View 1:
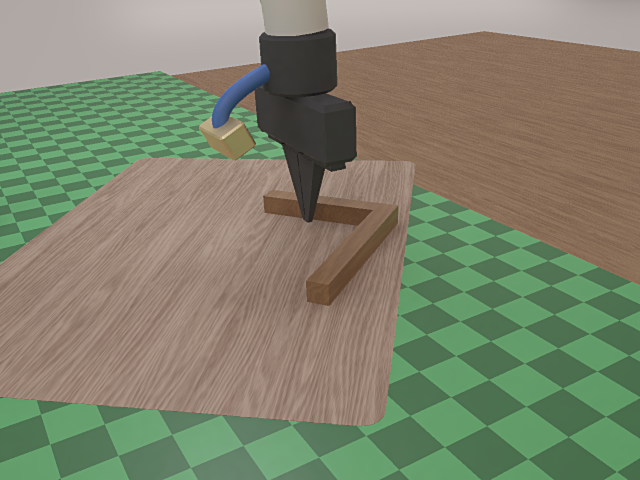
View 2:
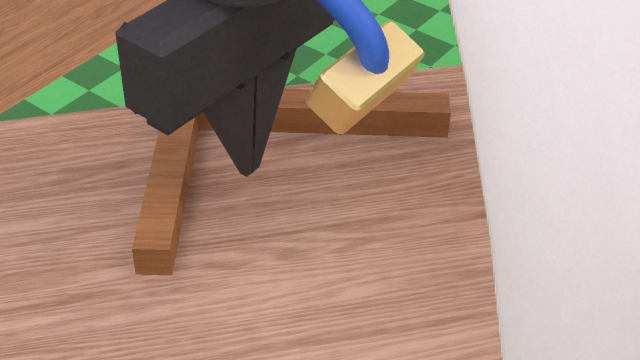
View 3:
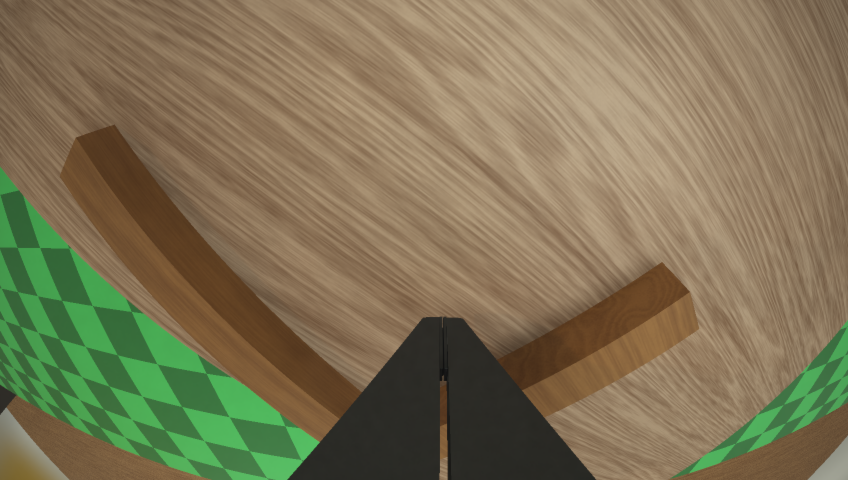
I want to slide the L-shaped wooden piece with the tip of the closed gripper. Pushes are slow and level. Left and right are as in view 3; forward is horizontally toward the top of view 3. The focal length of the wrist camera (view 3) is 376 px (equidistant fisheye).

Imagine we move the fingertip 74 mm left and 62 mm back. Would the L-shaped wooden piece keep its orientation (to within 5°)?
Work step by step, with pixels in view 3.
The push goes from (442, 322) to (257, 428).
In view 3, it goes mostly left.
The center of mass is at (359, 359). Projected to the push's height, it's at (356, 370).
The push's line passes through the center of mass.
Pushing left, through the center of mass, slides it with almost no turn.
Answer: Yes.

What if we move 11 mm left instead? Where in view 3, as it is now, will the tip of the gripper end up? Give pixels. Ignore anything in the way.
(404, 321)

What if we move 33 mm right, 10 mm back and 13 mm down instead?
(540, 319)
